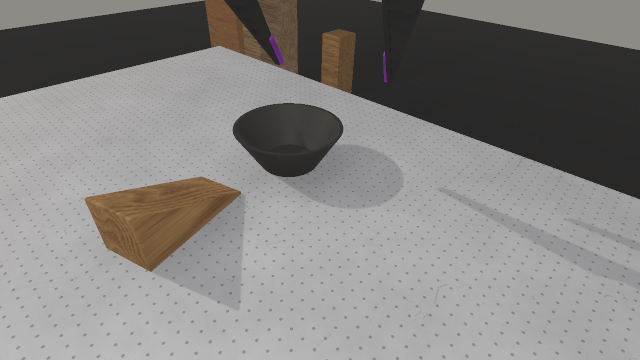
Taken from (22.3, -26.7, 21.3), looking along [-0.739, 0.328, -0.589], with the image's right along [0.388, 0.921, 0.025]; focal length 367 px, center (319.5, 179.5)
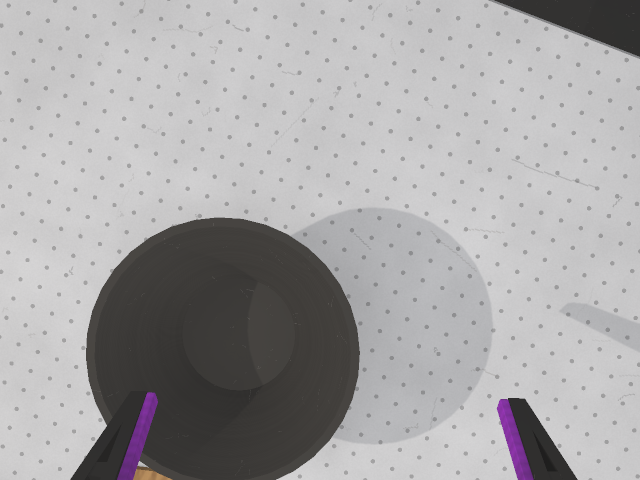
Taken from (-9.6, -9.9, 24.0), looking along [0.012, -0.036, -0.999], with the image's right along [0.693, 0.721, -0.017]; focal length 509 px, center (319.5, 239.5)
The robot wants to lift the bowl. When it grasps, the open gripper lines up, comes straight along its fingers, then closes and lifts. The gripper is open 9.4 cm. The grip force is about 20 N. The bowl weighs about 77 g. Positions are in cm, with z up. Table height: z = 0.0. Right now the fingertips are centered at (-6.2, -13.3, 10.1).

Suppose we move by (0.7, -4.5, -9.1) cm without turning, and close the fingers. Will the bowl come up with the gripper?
No.

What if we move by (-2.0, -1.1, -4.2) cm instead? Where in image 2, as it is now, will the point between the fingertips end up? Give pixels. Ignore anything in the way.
(264, 340)

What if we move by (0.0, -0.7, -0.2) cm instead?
(307, 414)
